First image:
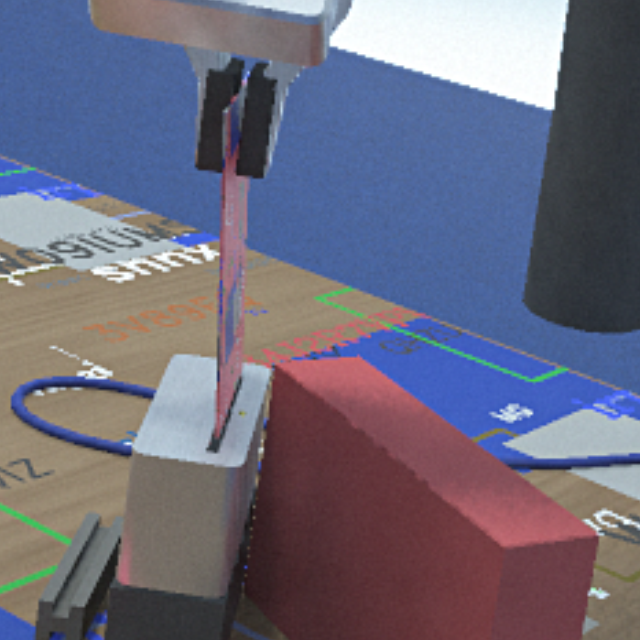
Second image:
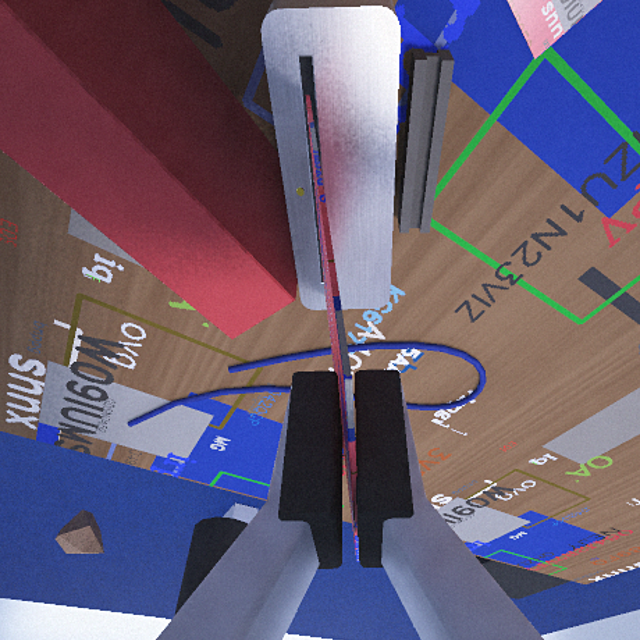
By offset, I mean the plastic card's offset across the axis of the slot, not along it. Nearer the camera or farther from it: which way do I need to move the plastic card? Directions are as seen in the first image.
Nearer the camera.
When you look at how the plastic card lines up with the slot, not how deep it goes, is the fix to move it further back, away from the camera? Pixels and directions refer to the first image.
No
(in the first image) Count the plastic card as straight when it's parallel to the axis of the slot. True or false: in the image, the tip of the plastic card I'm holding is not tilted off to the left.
True
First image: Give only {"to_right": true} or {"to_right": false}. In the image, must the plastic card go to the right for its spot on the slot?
{"to_right": false}
